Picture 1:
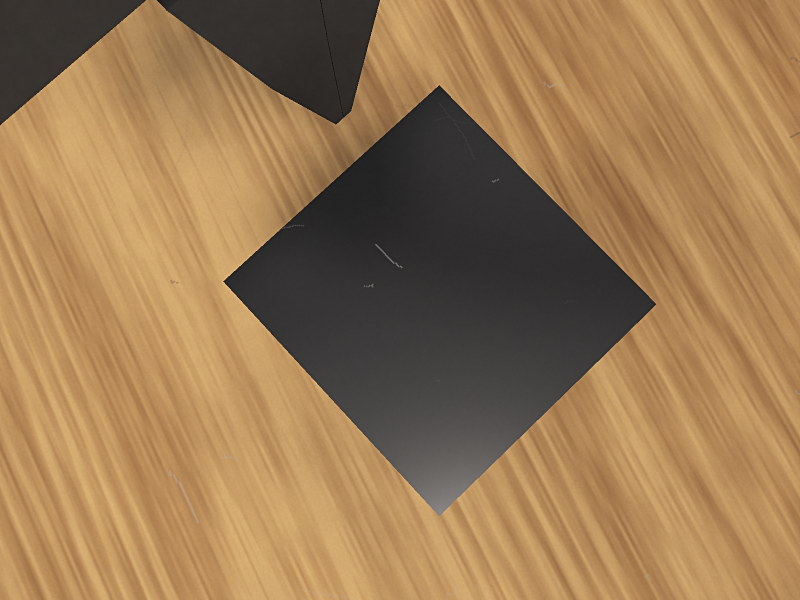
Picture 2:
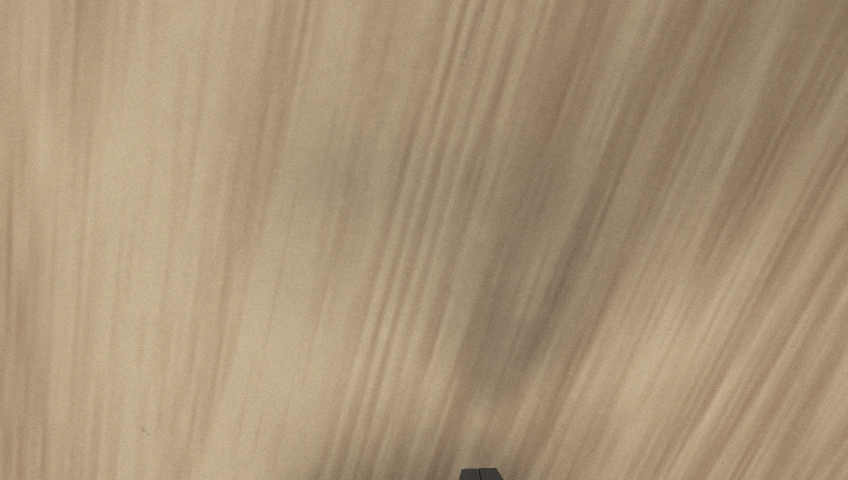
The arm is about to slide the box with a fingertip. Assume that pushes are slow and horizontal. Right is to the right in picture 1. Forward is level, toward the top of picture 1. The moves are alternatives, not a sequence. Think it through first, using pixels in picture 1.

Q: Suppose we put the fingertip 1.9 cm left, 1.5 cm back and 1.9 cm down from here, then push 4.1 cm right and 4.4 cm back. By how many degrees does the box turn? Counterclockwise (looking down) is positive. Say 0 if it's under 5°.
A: Center of mass: [430, 313]
Path: [274, 169] to [399, 301]
Looking along the push, its line passes 0.1 cm right of the center of mass.
That leaves almost no lever to turn it.
Answer: 0

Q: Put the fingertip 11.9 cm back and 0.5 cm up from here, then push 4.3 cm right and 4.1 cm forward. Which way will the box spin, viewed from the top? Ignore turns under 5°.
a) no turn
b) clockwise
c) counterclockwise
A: Center of mass: [430, 313]
Path: [320, 511] to [476, 361]
Looking along the push, its line passes 1.8 cm right of the center of mass.
Pushing on the right turns it counterclockwise.
Answer: c
